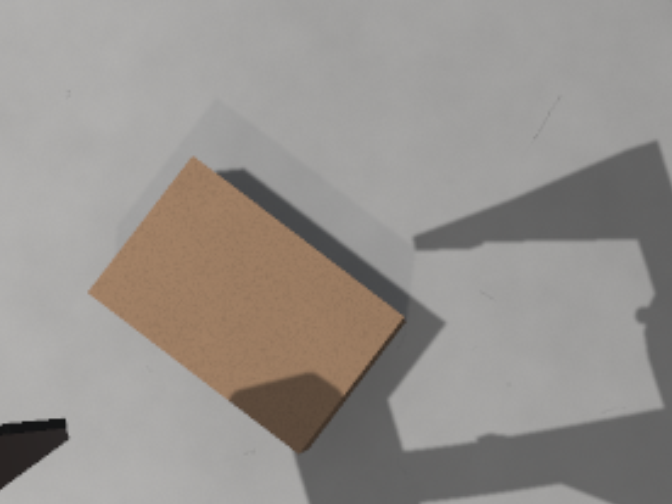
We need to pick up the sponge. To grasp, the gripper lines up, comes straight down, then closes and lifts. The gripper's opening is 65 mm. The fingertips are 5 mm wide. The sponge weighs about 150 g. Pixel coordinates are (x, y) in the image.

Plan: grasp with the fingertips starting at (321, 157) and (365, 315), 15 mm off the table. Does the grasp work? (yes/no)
no
